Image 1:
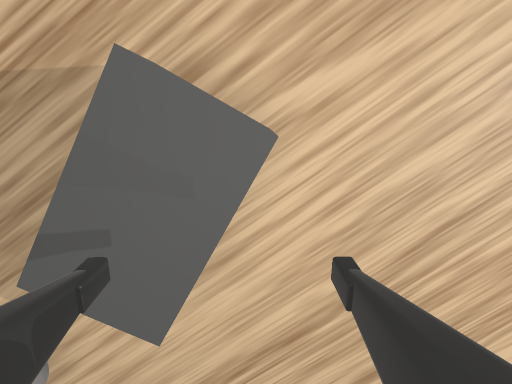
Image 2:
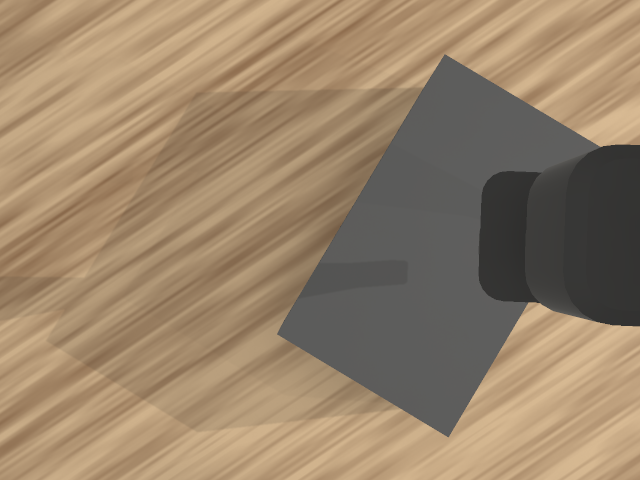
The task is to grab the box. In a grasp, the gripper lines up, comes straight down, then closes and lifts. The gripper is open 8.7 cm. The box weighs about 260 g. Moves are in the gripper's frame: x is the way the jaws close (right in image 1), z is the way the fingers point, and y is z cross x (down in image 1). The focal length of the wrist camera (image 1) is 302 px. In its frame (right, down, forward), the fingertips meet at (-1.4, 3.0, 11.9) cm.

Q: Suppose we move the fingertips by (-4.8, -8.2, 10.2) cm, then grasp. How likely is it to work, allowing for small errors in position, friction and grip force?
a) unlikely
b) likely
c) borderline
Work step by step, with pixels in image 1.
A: Open fingertips: (87, 72) and (224, 74)
Their height above the table: 2.7 cm
Way in: clear.
The fingers overlap it by 4.0 cm from their tips.
They meet a corner or a slope.
That's too steep for friction to hold.
Answer: a
